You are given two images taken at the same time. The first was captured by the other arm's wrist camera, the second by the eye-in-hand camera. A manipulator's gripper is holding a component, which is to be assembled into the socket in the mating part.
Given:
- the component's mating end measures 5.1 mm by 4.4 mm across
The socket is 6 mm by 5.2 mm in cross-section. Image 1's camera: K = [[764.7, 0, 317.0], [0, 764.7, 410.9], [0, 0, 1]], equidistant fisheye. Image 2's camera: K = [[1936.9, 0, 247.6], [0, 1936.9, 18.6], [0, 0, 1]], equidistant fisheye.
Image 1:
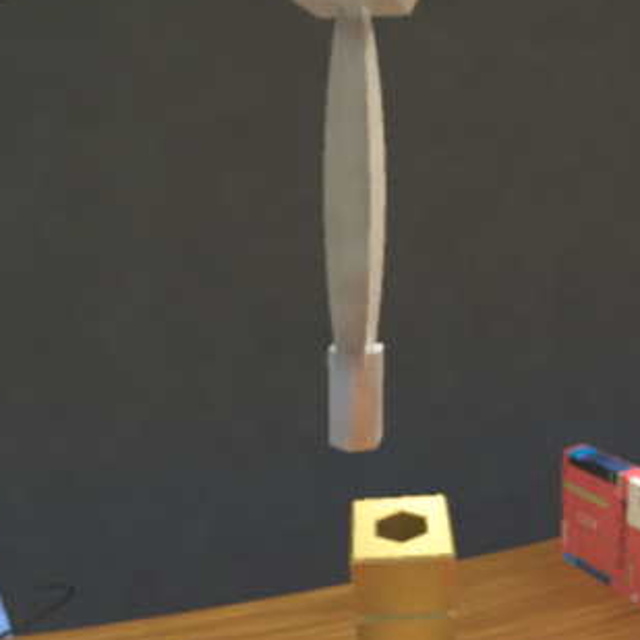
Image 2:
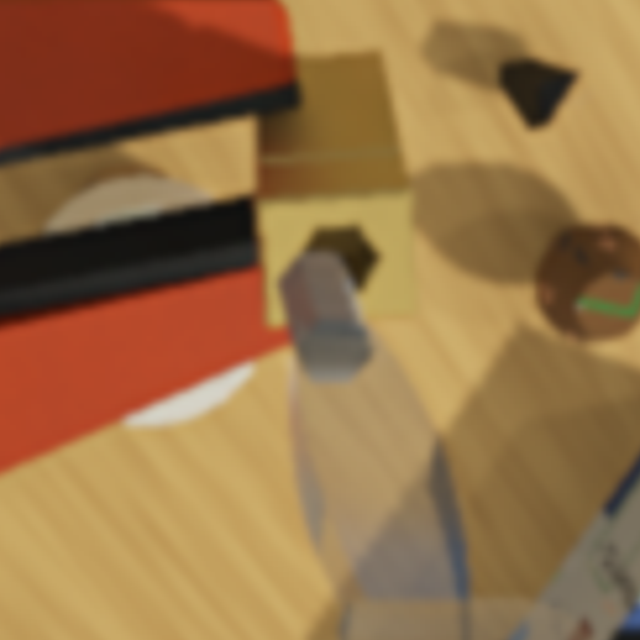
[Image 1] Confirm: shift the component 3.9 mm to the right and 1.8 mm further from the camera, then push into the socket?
Not yet. Tilt the component's rear end 4° to the left and 6° nearer to the camera, pivoting on its tip. Roll it 10° anticlockwise, as seen from its rear end. Then make that move, and slide it straight in.
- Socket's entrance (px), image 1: (400, 525)
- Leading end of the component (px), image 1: (355, 441)
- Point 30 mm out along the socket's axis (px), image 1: (384, 231)
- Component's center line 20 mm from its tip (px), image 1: (356, 224)
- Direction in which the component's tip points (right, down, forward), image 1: [0.01, 0.94, 0.34]
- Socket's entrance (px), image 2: (337, 261)
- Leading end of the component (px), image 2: (313, 280)
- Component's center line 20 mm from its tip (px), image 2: (364, 451)
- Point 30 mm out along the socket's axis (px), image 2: (361, 480)
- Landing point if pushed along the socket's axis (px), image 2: (308, 214)
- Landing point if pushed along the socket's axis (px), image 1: (363, 538)

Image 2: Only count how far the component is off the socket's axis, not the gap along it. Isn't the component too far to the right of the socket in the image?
No

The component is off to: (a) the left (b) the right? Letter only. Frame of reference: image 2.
a

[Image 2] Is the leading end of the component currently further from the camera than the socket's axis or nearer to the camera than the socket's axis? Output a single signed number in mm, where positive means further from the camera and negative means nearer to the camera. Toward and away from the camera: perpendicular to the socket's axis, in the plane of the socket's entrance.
-3.9

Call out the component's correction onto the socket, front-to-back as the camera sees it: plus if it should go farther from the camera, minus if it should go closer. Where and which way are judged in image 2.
+3.9 mm
